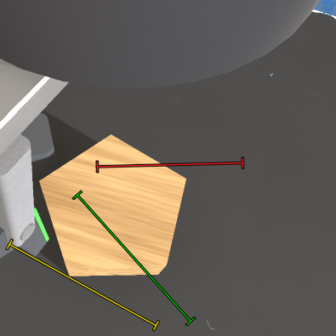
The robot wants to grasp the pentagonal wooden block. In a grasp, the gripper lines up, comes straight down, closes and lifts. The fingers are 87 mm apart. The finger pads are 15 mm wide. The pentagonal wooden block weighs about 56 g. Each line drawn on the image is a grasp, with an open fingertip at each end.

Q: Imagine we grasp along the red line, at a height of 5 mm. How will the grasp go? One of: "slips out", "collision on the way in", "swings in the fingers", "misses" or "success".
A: collision on the way in
